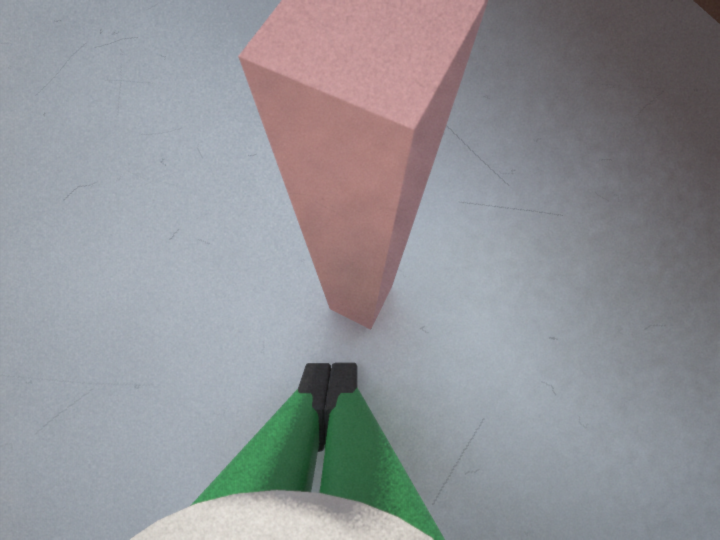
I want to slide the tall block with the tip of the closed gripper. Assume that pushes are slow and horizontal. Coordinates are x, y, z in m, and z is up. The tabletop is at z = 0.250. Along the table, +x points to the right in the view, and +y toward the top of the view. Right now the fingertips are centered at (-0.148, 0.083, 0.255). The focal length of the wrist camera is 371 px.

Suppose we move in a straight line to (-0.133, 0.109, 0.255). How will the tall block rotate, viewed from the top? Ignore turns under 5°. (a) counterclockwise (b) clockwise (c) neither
a

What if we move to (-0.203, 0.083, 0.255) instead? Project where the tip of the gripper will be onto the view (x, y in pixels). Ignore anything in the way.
(185, 380)
